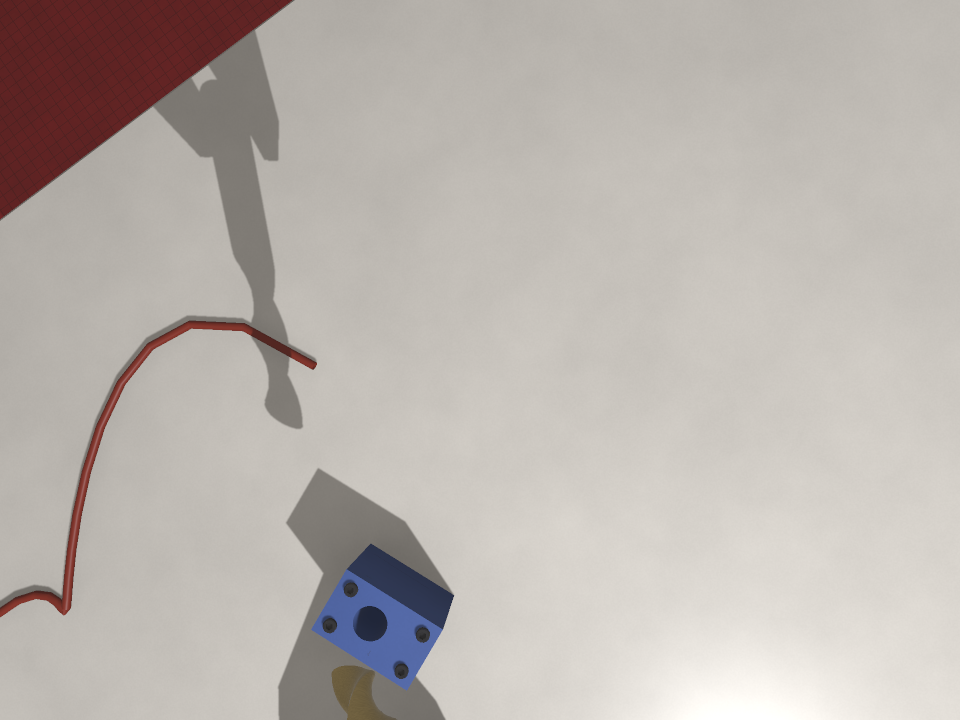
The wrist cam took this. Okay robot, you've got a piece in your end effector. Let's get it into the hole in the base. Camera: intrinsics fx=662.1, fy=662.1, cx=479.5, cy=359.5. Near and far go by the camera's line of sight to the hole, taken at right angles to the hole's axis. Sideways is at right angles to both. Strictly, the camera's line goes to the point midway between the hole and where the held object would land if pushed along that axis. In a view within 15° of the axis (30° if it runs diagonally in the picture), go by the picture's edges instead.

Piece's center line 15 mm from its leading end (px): (360, 695)

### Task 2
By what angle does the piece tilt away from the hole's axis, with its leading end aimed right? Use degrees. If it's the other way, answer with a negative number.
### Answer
-19
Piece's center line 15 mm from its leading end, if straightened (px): (338, 698)
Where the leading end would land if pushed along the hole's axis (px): (384, 620)
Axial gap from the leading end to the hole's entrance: 0.046 m
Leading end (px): (352, 675)

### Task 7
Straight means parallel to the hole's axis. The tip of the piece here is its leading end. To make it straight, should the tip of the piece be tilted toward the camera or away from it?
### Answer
The tip should be tilted 15° toward the camera.

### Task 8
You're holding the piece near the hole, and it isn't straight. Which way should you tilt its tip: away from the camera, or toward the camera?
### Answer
toward

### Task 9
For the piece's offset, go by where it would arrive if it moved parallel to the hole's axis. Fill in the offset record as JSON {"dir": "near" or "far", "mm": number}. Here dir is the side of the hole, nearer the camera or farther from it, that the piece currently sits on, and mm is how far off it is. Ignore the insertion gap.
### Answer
{"dir": "near", "mm": 4}
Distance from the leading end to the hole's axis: 0.006 m
